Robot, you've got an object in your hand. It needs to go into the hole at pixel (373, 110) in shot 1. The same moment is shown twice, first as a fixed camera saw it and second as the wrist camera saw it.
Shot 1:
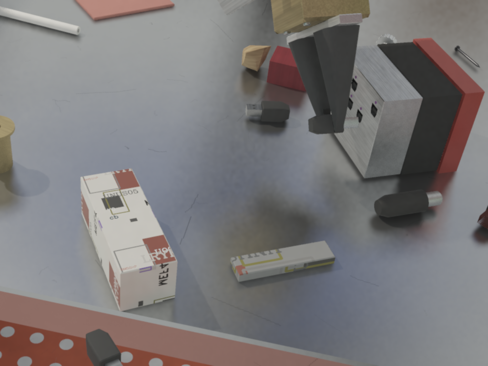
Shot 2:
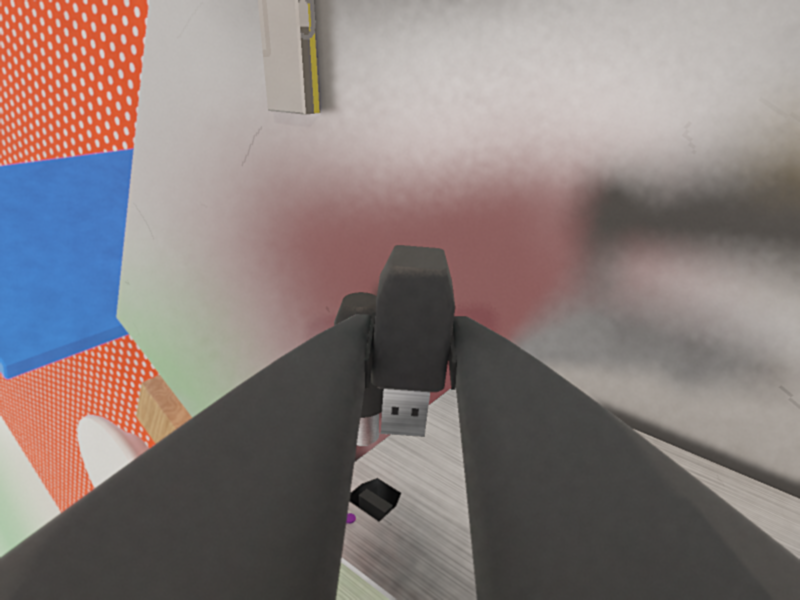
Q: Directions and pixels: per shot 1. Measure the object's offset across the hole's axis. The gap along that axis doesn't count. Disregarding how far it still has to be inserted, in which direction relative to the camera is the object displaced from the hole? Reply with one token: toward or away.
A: away
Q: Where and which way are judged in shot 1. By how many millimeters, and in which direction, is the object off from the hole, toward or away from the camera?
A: 4.4 mm away from the camera
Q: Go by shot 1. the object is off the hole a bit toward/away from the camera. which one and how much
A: away, 4.4 mm
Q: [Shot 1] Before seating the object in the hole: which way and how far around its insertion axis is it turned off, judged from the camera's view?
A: counterclockwise 38°
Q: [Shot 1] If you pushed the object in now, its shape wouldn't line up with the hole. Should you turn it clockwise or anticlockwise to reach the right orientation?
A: Turn it clockwise.
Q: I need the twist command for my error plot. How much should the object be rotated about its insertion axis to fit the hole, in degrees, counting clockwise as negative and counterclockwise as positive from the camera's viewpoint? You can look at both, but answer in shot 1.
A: -38°
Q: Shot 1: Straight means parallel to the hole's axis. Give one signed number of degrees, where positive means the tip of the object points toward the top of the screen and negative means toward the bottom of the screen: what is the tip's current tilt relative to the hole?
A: -2
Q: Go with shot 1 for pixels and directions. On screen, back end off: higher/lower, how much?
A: Higher, 2°
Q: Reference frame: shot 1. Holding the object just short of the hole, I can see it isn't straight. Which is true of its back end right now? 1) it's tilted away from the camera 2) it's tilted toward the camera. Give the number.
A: 1
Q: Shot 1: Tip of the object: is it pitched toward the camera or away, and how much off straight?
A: Toward, 3°
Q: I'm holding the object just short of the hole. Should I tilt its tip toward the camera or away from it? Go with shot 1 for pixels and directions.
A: Away from the camera.
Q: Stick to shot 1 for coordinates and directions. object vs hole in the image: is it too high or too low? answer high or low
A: low
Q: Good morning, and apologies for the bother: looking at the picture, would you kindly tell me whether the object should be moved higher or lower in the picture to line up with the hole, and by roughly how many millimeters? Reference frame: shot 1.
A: Higher, by 6.9 mm
